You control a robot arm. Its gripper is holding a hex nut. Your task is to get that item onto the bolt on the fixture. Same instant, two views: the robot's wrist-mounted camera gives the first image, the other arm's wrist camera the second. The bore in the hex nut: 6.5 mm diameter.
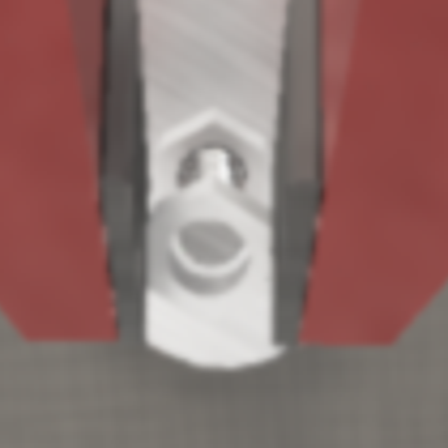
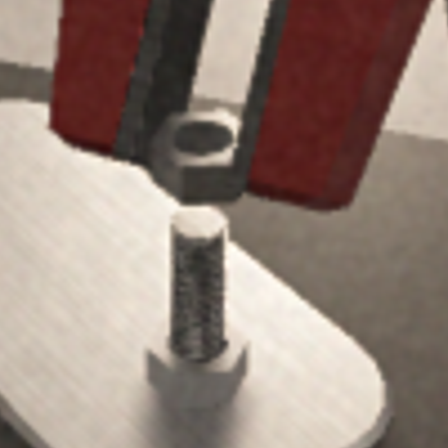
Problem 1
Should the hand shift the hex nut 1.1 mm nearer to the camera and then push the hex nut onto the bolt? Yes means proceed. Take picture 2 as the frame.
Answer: No. Tilt the hex nut's tail end 3° to the right, pivoting on its leading end. Then make that move, and slide it straight on.
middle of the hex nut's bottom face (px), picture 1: (211, 238)
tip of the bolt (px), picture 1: (211, 234)
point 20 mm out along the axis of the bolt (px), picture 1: (210, 320)
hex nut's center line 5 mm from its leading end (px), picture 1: (207, 257)
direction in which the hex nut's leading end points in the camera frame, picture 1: [0.07, -0.32, 0.94]
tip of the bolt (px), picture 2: (199, 221)
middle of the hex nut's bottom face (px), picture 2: (204, 179)
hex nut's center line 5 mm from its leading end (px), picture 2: (202, 138)
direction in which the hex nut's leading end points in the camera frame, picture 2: [0.07, 0.89, 0.46]
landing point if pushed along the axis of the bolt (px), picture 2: (203, 214)
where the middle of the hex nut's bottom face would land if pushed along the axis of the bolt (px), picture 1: (211, 221)

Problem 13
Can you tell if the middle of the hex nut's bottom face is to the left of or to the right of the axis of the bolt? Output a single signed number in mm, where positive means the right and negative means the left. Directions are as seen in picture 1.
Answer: 0.0
